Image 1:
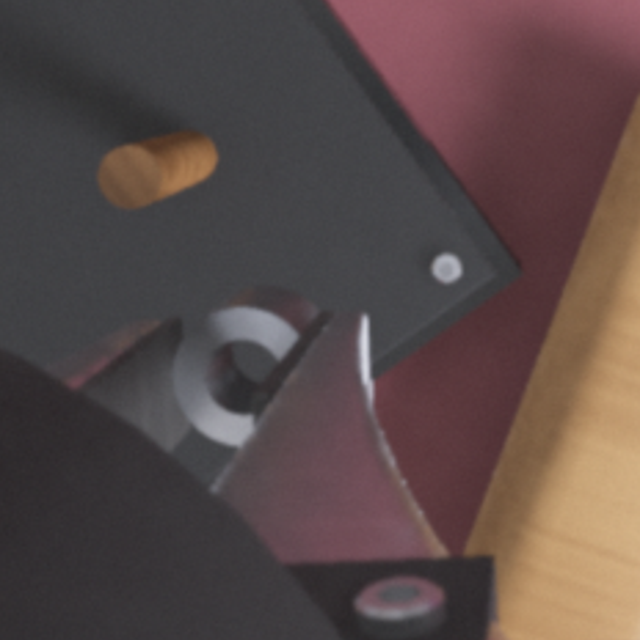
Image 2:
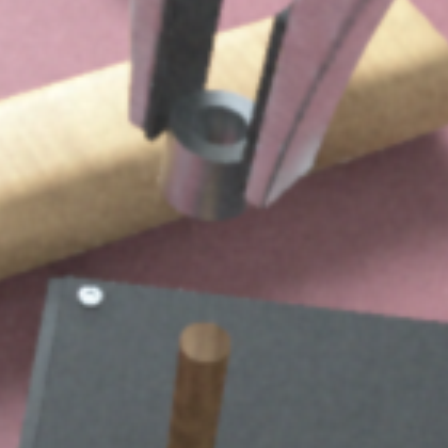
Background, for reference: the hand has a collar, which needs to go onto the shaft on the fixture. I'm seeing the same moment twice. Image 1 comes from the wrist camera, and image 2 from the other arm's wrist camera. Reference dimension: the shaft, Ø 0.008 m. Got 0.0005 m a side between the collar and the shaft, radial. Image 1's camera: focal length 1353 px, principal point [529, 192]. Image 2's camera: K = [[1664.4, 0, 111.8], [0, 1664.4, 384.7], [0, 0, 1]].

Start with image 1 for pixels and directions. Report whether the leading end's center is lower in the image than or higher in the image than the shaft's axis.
Lower
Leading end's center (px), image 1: [268, 349]
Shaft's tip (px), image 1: [130, 177]
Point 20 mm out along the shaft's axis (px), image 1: [84, 193]
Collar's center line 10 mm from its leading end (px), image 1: [250, 369]
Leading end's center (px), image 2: [207, 185]
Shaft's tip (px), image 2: [205, 341]
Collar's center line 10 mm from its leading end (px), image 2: [217, 141]
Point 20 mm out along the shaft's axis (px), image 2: [217, 254]
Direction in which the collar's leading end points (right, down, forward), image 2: [-0.10, 0.60, 0.79]
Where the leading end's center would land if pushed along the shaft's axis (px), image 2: [204, 214]
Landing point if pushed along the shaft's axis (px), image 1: [276, 337]
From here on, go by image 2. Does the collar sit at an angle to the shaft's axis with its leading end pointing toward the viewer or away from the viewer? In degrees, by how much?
Away, 0.8°
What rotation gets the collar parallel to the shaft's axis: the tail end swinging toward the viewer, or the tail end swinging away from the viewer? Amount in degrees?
Away, 0.8°
